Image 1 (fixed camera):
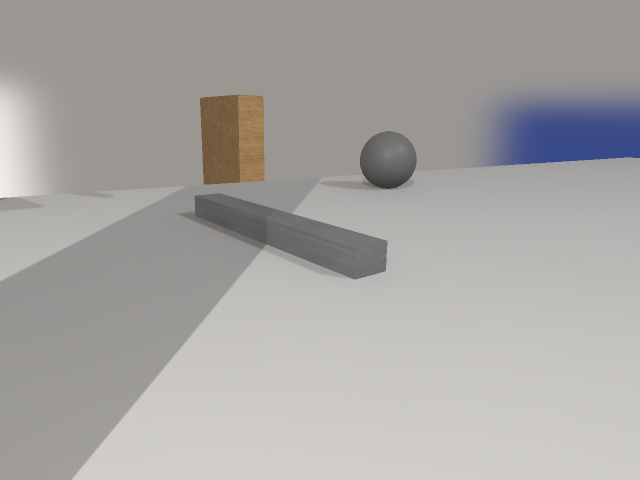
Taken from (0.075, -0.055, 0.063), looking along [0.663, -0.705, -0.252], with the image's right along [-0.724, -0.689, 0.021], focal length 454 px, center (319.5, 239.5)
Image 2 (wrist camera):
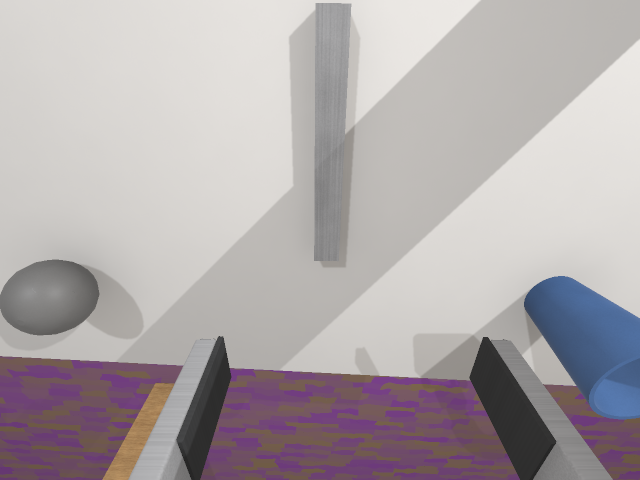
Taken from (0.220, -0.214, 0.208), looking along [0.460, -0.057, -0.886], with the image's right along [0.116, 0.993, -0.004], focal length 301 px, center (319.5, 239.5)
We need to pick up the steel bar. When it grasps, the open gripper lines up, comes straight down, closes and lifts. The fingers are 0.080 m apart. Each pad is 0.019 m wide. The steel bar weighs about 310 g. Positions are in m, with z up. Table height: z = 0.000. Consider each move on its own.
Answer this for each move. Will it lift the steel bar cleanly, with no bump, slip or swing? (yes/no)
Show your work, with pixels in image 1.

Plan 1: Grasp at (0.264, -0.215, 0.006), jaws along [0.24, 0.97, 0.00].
Open fingertips: (199, 233) and (330, 218)
Their height above the table: 0.006 m
Way in: clear.
The fingers overlap it by 0.008 m from their tips.
Width at the pads: 0.020 m
Once gripped, the pads press on it head-on.
Weight: about 310 g
Center of mass: (270, 225), 0.003 m horizontally from the middle of where it's gripped
The pads can hold that.
Answer: yes

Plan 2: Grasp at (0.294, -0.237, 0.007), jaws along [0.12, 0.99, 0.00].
Open fingertips: (206, 219) and (313, 205)
Their height above the table: 0.007 m
Way in: clear.
The fingers overlap it by 0.007 m from their tips.
Width at the pads: 0.021 m
Once gripped, the pads press on it head-on.
Weight: about 310 g
Center of mass: (270, 225), 0.035 m horizontally from the middle of where it's gripped
The pads can hold that.
Answer: yes
